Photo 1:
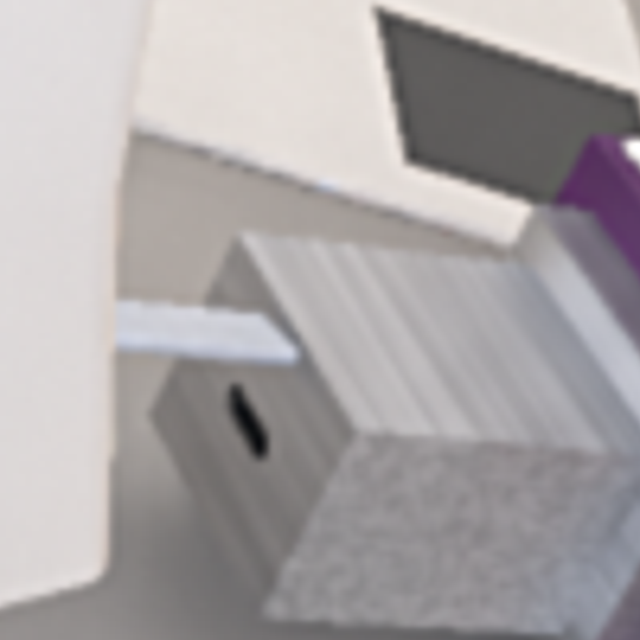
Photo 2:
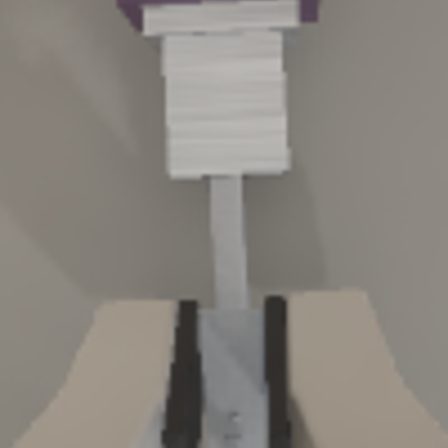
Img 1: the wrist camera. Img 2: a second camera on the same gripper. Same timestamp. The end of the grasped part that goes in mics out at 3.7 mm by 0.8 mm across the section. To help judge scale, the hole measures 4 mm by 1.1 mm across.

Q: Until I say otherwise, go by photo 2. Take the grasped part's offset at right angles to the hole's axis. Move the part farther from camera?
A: Yes
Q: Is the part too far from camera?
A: No
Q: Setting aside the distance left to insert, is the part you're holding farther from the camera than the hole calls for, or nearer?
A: Nearer
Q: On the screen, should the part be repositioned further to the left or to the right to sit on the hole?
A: It should be repositioned further to the right.
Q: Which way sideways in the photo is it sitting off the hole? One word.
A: left
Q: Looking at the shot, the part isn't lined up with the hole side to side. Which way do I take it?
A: Right
